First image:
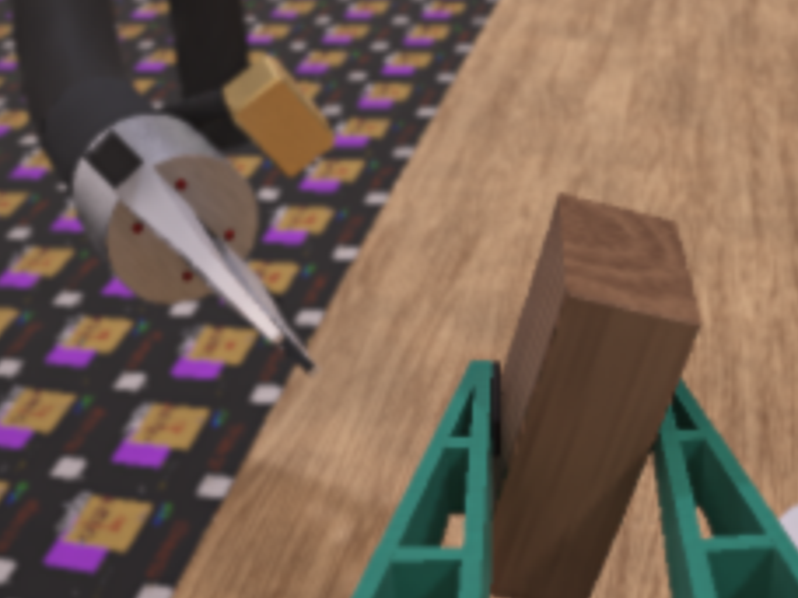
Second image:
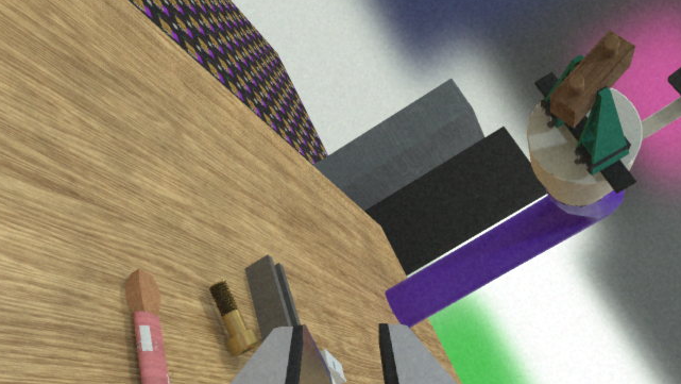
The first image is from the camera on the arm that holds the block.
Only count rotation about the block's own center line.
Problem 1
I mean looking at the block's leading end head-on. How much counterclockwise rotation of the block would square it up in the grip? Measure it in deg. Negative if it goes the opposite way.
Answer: -17

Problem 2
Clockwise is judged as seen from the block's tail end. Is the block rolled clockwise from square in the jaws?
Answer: Yes

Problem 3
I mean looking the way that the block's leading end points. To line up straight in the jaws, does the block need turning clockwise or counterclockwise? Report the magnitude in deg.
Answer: Counterclockwise, 17°

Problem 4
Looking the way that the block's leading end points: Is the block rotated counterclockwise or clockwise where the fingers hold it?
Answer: Clockwise
